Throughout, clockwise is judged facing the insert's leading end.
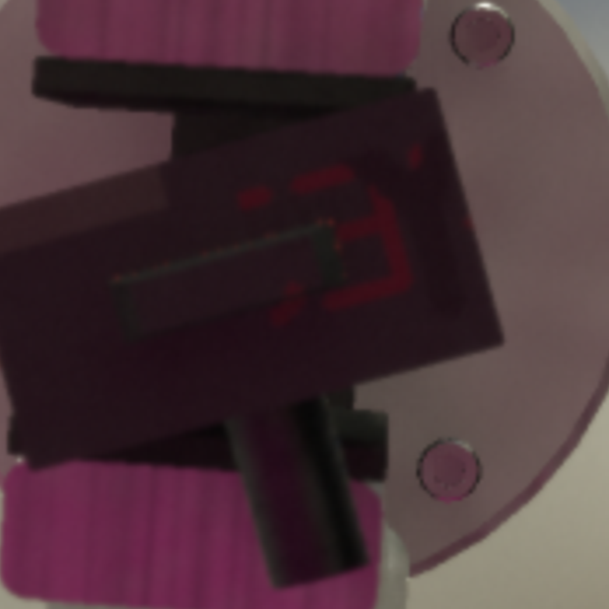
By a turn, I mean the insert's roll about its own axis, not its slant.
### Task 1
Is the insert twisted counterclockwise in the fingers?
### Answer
yes

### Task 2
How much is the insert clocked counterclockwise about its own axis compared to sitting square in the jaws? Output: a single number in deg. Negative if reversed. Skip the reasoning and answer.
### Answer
19.3
